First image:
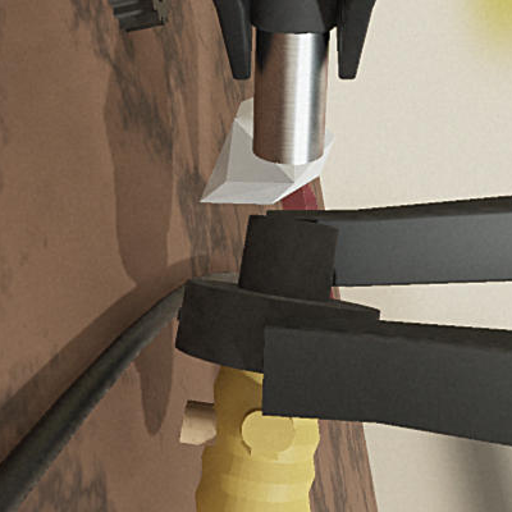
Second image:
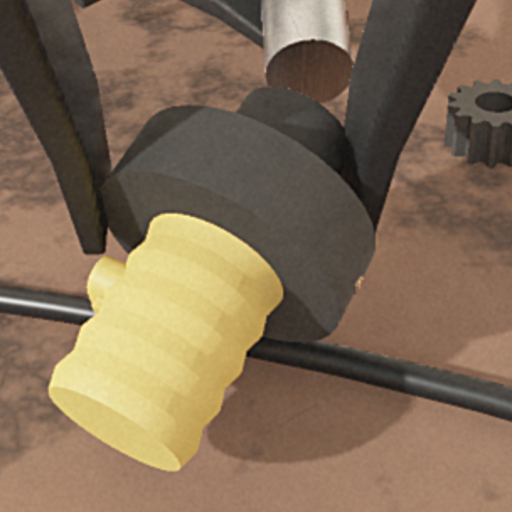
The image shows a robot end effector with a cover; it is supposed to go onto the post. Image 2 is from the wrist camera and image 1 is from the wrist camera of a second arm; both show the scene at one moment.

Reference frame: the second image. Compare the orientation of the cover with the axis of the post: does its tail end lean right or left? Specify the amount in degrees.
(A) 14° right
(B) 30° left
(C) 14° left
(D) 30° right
B
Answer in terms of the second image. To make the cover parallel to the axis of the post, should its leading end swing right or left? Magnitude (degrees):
30° left
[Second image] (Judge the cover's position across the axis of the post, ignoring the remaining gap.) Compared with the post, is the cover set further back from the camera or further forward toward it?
Further forward
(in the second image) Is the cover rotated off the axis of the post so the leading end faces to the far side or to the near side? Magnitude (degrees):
5° to the near side
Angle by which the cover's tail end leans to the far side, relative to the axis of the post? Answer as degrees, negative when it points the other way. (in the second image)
5
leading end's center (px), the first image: (294, 221)
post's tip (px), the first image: (288, 150)
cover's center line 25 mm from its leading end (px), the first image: (277, 330)
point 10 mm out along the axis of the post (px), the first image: (286, 188)
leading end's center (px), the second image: (296, 128)
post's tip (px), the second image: (309, 73)
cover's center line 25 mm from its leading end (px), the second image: (232, 233)
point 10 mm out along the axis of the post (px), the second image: (313, 109)
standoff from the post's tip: 16.9 mm
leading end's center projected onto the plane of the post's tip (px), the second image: (291, 66)
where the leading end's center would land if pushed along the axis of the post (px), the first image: (296, 156)
